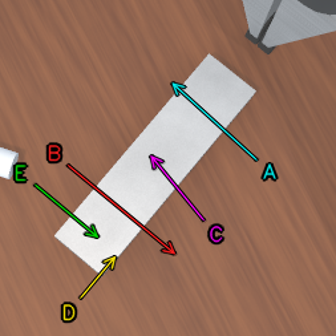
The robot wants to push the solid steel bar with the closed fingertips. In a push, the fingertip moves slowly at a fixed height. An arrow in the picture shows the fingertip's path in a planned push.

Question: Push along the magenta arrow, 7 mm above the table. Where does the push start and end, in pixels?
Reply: From [203, 220] to [151, 156]

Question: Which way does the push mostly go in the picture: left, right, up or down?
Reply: up

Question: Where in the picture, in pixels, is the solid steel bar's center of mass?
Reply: [155, 164]

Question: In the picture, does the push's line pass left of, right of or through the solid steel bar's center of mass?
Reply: Through it

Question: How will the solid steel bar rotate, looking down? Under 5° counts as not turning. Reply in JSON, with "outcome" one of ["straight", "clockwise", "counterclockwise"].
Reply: {"outcome": "straight"}
